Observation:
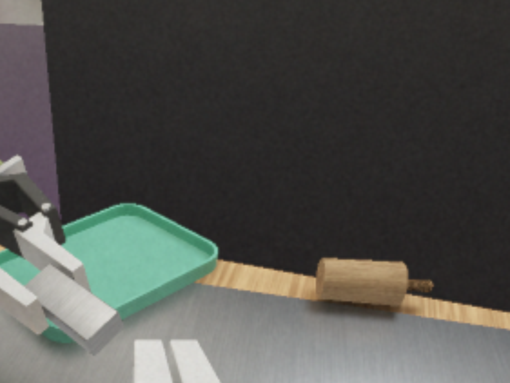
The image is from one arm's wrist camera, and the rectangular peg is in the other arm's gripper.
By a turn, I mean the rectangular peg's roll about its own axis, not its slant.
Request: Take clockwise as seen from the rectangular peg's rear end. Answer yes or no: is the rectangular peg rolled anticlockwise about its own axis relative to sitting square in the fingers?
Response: no
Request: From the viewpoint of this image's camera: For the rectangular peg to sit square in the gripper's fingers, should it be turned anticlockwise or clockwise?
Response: clockwise
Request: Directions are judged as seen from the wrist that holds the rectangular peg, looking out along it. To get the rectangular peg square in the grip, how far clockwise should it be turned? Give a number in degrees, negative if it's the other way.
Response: -6
